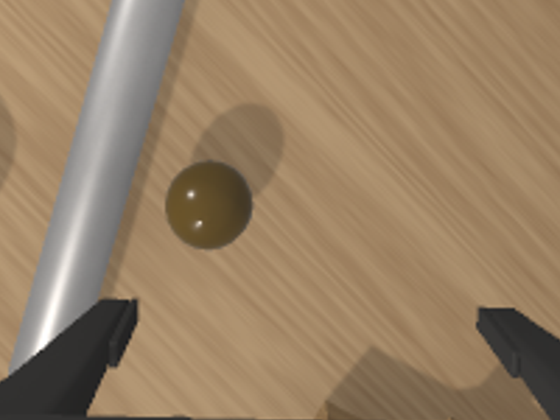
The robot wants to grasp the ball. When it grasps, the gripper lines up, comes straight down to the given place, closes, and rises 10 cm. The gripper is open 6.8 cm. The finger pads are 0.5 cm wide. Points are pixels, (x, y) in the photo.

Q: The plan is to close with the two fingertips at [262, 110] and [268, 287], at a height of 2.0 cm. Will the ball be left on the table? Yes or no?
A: Yes
